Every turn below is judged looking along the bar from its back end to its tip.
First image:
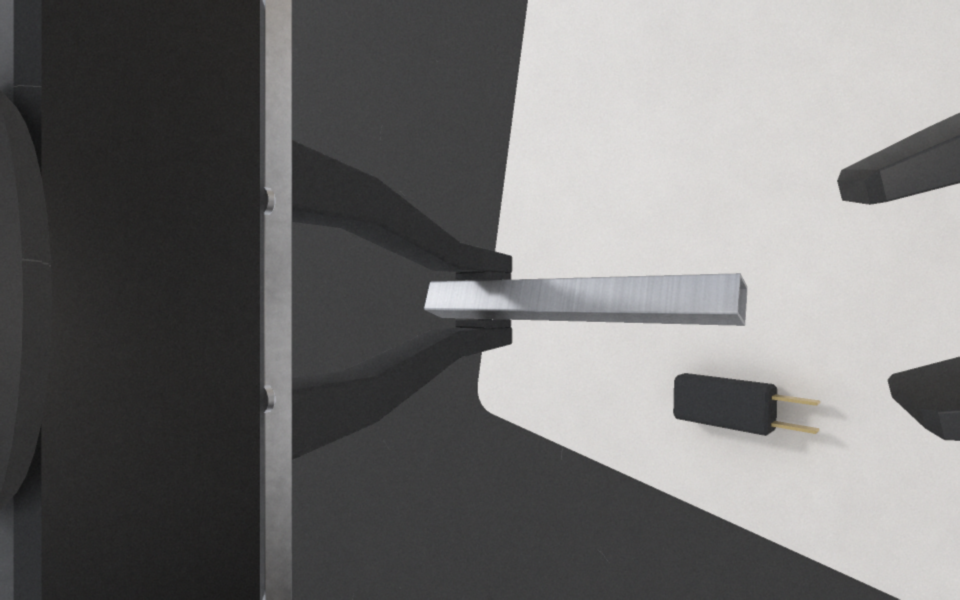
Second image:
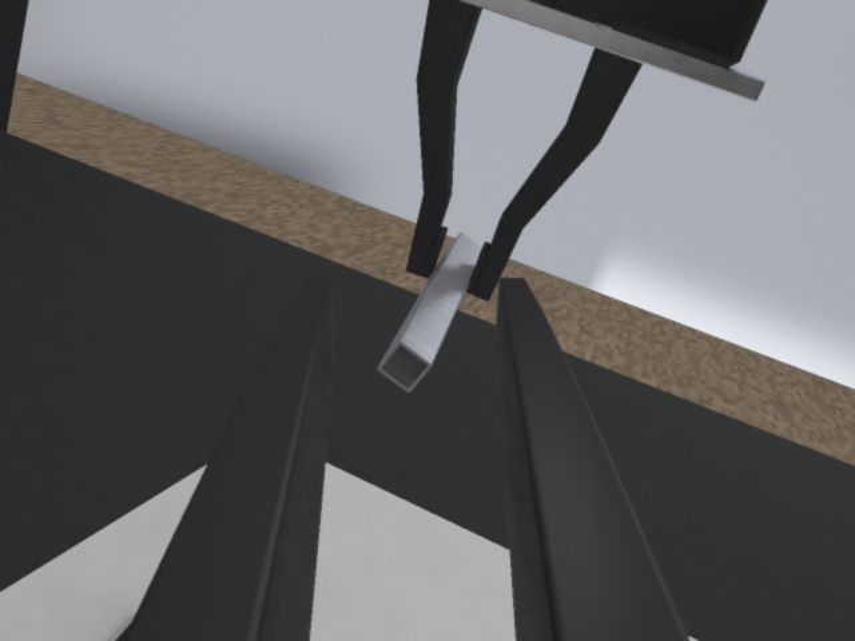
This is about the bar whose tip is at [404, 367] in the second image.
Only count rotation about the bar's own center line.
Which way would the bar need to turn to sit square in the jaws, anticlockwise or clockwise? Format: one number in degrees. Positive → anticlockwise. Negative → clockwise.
-18
